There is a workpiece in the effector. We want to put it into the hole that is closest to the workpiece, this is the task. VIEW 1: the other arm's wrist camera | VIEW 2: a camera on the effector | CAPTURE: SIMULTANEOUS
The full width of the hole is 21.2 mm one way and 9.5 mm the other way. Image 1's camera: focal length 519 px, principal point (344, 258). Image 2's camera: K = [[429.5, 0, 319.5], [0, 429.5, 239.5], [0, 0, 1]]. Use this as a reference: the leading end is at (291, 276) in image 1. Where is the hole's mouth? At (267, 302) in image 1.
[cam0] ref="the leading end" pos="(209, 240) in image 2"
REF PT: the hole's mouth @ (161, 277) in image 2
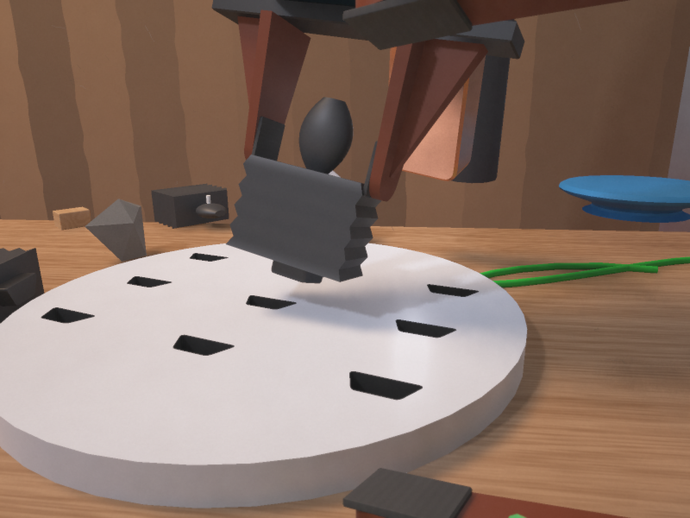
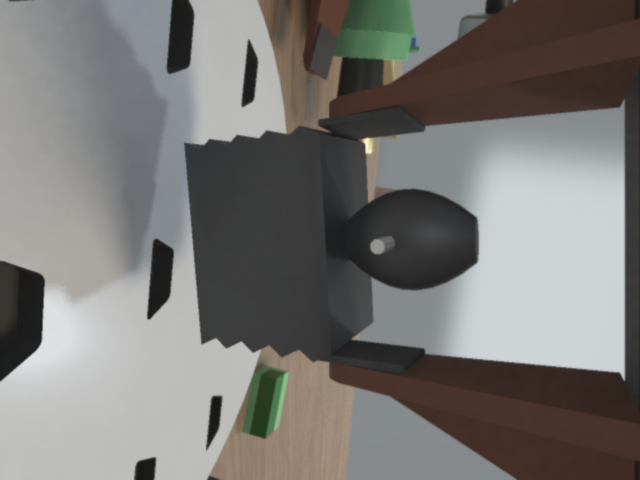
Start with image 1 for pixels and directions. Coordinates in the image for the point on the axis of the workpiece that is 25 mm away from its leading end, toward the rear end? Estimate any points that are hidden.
(308, 209)
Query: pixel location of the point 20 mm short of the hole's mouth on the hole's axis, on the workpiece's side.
(264, 252)
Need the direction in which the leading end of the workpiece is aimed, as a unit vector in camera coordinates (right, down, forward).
[-0.25, 0.96, 0.15]
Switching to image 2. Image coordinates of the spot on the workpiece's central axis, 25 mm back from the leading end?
(294, 240)
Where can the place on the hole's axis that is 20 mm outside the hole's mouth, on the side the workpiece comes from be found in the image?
(231, 291)
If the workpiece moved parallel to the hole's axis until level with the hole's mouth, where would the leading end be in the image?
(167, 232)
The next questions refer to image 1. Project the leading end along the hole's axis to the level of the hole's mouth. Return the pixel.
(293, 308)
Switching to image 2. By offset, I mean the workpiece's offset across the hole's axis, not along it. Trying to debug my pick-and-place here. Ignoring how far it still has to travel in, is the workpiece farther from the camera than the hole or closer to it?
Closer
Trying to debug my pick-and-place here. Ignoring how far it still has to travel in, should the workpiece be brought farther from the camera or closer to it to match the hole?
Farther
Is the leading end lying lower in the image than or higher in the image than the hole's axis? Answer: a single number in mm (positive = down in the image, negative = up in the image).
-11.6
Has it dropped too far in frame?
No
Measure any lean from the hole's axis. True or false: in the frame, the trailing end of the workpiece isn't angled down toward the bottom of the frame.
True
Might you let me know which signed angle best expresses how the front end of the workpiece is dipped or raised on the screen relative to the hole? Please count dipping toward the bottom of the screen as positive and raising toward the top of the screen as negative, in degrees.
+7°
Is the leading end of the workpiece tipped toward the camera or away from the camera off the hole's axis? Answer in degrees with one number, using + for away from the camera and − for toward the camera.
15
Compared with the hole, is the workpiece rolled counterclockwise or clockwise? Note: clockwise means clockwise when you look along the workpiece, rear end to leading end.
Counterclockwise
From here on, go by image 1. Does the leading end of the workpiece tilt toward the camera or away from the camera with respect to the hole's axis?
Toward
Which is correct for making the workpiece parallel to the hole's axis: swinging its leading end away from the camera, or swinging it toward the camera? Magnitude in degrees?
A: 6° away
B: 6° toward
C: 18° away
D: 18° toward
A
